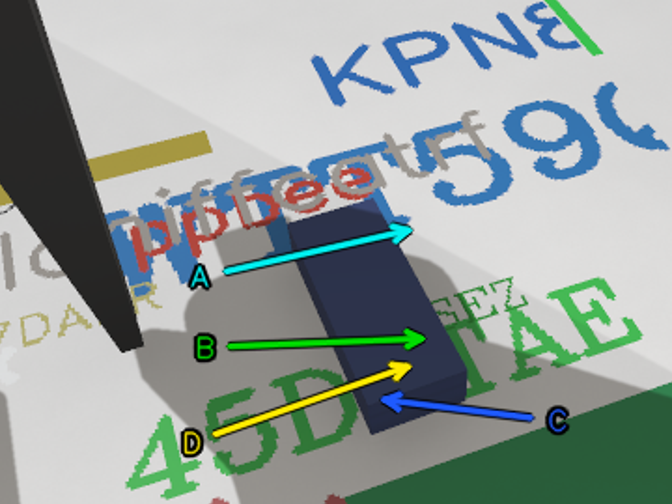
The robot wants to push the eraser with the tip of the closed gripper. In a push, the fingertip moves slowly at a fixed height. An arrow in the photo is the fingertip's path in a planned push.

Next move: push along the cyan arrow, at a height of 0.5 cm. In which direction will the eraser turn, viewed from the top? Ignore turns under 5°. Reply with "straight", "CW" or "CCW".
CW
